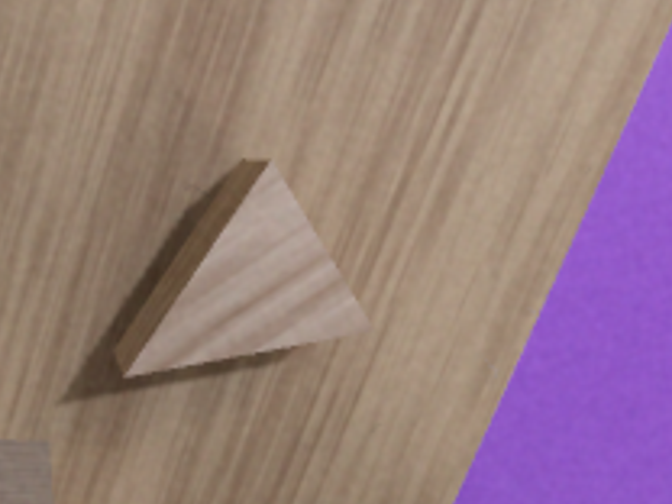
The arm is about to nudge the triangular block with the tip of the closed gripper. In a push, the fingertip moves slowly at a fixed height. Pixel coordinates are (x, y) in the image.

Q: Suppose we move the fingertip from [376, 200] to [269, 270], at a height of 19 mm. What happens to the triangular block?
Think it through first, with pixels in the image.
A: In the image, it goes mostly left.
The center of mass is at [241, 282]. Projected to the push's height, it's at [245, 285].
The push's line passes through the center of mass.
Pushing left, through the center of mass, slides it with almost no turn.
Answer: It slides along with almost no turn.
